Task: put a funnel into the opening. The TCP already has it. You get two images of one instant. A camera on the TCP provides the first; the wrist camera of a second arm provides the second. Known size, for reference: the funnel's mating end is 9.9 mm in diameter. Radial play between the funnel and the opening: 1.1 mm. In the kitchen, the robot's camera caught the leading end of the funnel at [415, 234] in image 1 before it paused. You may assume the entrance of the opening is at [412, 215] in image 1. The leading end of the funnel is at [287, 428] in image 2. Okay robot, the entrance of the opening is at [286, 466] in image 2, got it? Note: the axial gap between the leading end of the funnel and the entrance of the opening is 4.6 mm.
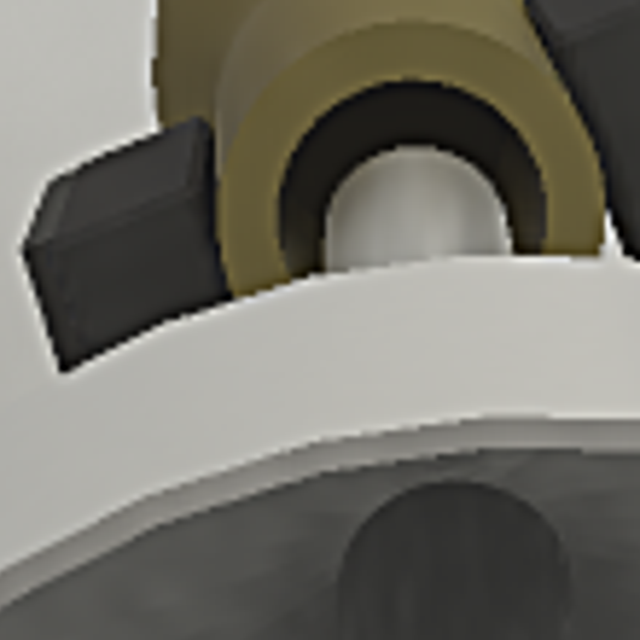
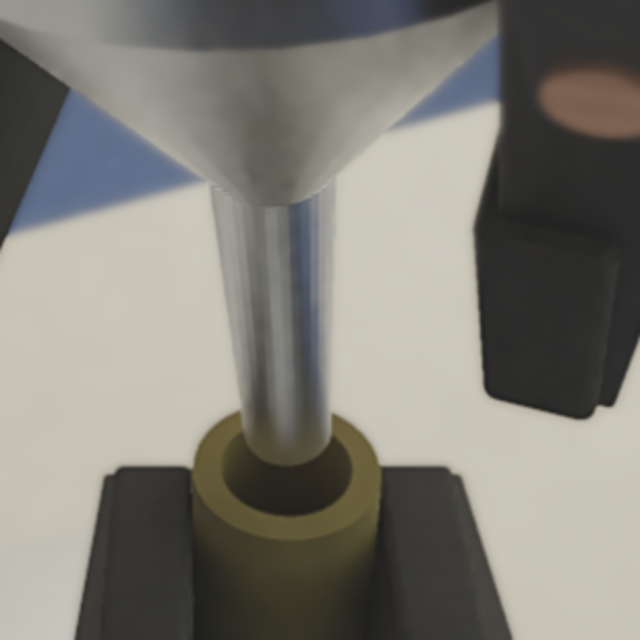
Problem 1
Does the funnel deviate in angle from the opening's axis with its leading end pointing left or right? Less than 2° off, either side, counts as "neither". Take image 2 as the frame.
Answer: right

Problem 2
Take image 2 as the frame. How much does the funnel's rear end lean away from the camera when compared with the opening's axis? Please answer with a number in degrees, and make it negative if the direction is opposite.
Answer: -9.2

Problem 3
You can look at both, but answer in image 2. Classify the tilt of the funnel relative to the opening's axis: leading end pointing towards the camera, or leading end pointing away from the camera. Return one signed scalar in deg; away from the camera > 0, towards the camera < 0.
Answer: 9.2
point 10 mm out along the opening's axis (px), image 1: [424, 265]
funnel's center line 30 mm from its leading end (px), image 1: [450, 556]
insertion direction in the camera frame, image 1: [-0.03, 0.02, 1.00]
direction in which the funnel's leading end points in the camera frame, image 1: [-0.02, -0.15, 0.99]
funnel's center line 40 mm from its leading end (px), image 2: [266, 86]
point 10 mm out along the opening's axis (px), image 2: [289, 384]
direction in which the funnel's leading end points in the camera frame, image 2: [0.07, 0.76, 0.65]
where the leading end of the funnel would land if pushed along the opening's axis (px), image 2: [285, 465]
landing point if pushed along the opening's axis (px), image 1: [409, 213]
